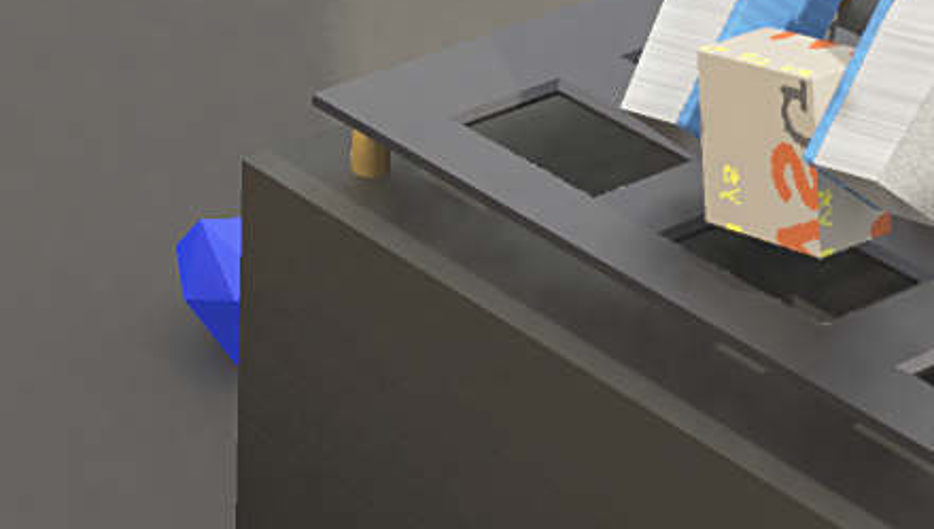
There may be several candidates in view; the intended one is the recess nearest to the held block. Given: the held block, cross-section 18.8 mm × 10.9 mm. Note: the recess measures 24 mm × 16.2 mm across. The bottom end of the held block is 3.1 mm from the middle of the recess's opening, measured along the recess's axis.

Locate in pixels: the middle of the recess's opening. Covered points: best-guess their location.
[795, 254]

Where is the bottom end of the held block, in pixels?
[797, 227]

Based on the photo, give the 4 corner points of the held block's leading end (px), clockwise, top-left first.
[706, 222], [774, 197], [890, 232], [820, 258]

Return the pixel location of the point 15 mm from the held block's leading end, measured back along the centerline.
[791, 104]

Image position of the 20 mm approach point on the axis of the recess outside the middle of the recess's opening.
[813, 101]

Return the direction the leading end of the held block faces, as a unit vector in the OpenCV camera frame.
[0.12, 0.93, 0.34]

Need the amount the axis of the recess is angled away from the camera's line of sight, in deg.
61

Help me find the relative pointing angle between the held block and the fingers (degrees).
40

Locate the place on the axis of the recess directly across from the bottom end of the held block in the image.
[798, 231]

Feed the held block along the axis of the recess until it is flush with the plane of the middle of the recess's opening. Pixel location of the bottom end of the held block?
[794, 250]

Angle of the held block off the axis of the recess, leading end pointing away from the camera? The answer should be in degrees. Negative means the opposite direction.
-8

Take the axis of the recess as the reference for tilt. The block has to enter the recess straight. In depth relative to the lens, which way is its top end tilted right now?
Away from the lens

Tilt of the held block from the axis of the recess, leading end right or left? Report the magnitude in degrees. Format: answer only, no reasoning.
8° right

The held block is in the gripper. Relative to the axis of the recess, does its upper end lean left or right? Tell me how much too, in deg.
8° left

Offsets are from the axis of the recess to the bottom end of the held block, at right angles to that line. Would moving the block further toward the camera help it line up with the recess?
Yes

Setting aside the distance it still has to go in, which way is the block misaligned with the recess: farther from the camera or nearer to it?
Farther

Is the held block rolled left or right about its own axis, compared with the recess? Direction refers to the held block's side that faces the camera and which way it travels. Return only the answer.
Left

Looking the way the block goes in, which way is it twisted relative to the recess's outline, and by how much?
Clockwise, 2°
